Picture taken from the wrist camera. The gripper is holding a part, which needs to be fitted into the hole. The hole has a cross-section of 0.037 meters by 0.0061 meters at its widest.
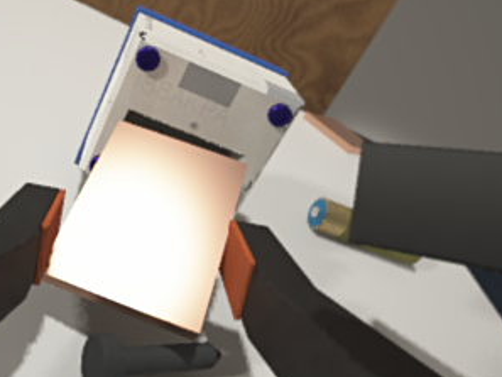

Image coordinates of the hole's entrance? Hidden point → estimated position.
(184, 142)

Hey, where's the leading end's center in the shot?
(181, 147)

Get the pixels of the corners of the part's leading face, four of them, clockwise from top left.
(119, 119), (247, 163), (242, 175), (118, 132)

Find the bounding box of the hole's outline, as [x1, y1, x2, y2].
[121, 109, 245, 173]

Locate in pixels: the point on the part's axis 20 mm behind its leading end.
(157, 205)

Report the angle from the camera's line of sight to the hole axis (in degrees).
25°

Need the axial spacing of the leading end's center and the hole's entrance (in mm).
8.2 mm

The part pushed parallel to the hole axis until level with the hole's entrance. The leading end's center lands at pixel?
(179, 135)

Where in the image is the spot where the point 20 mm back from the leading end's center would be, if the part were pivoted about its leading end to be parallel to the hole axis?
(185, 184)

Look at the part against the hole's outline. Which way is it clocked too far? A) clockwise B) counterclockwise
B

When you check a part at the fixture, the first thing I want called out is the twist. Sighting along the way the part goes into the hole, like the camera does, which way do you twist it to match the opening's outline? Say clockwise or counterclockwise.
clockwise

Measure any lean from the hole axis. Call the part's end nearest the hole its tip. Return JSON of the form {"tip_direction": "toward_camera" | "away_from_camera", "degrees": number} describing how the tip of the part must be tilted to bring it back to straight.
{"tip_direction": "away_from_camera", "degrees": 21}

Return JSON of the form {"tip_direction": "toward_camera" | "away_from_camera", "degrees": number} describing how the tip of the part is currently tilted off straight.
{"tip_direction": "toward_camera", "degrees": 21}

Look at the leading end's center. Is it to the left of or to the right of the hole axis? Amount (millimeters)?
left, 1.0 mm

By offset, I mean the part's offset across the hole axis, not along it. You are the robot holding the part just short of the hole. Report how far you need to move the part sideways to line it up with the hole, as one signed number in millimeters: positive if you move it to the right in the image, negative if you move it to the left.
+1.0 mm

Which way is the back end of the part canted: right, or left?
It's canted left.

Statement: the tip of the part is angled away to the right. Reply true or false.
true

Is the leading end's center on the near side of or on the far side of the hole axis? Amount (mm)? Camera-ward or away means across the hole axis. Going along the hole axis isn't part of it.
near side, 2.4 mm

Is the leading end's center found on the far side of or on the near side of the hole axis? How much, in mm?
near side, 2.4 mm
